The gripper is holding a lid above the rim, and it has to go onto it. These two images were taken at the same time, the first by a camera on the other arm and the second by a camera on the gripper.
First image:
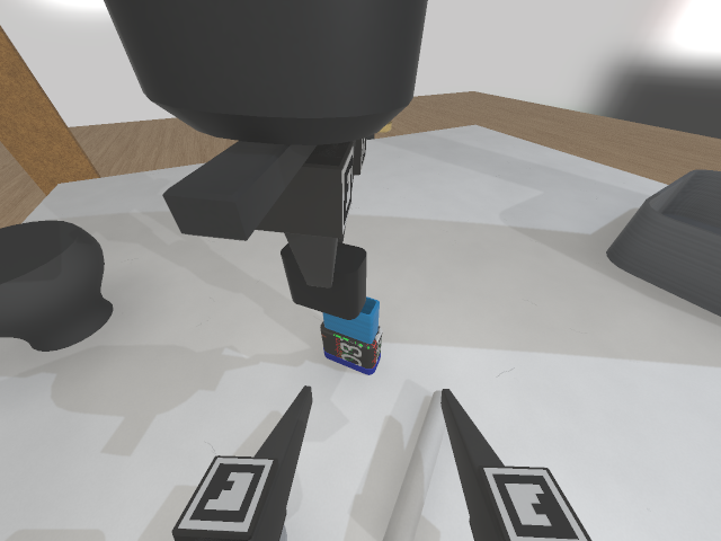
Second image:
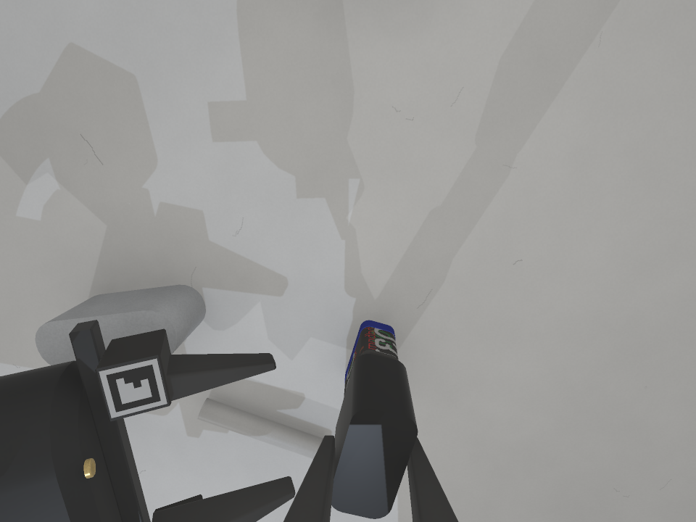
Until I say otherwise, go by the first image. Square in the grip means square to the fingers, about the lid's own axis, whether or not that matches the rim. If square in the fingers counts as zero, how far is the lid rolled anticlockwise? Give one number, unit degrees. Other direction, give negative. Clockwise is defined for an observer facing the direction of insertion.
-15

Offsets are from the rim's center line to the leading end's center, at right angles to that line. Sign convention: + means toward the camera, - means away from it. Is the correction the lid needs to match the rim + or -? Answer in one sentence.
The correction is +.

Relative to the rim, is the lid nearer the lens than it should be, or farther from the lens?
Farther

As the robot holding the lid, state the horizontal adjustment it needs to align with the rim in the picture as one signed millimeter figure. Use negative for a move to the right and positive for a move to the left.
-9 mm

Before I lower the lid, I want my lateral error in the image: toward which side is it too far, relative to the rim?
The left.

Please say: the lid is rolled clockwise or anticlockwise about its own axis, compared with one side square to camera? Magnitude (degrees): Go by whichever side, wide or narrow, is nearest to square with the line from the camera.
32° clockwise

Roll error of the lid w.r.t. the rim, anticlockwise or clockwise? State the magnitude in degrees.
2° anticlockwise

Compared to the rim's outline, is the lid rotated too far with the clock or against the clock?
against
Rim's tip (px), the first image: [349, 300]
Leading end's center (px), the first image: [328, 298]
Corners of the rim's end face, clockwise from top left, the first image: [329, 284], [380, 301], [372, 317], [319, 299]
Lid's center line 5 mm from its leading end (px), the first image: [328, 290]
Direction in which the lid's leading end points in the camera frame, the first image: [0.00, 0.75, 0.66]
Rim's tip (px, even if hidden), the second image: [371, 426]
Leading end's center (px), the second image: [370, 401]
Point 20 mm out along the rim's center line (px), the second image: [372, 477]
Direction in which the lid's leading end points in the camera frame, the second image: [0.04, -0.28, 0.96]
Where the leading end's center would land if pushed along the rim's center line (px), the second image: [370, 400]
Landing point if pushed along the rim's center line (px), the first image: [328, 299]
